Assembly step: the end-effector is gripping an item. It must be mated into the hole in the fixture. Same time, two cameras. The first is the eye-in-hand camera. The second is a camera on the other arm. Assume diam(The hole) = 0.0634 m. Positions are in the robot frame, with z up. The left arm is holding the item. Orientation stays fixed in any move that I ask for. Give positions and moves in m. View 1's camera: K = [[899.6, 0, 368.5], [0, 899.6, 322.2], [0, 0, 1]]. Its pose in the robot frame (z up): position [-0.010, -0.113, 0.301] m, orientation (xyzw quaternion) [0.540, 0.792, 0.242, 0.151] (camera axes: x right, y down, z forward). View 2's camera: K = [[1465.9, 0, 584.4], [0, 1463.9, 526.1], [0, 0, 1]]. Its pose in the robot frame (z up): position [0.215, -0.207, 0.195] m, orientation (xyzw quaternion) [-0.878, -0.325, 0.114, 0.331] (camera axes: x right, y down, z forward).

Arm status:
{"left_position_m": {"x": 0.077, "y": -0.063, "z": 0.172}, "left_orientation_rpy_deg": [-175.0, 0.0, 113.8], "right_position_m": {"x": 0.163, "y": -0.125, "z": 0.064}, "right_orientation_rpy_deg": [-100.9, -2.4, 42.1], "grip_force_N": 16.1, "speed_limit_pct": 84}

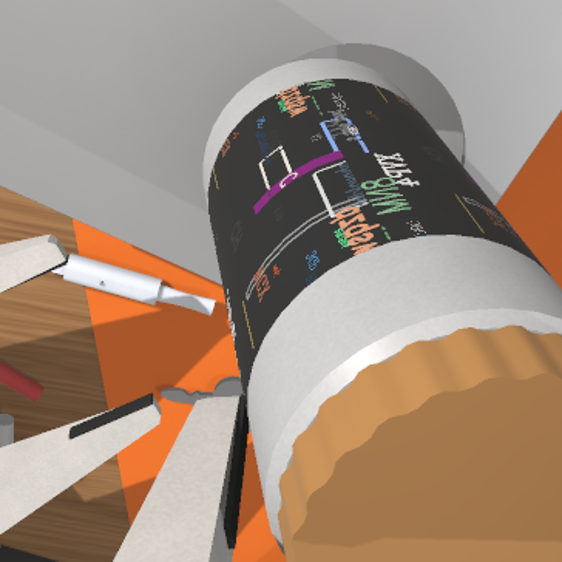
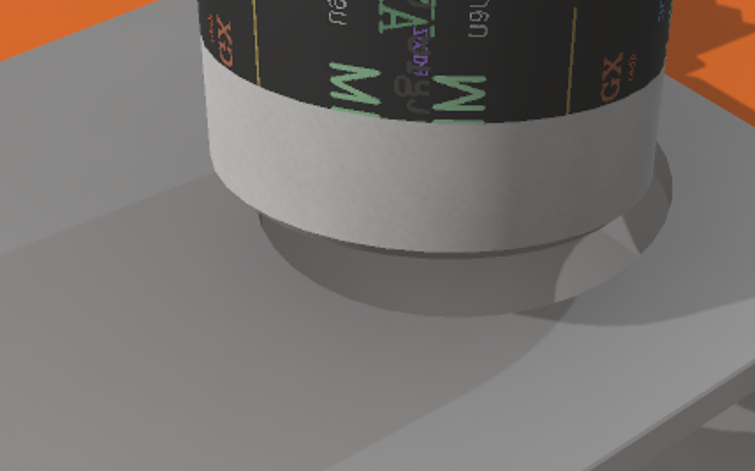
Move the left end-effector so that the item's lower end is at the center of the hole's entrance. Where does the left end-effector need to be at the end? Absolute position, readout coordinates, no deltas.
{"x": 0.073, "y": -0.053, "z": 0.162}
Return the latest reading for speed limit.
84%
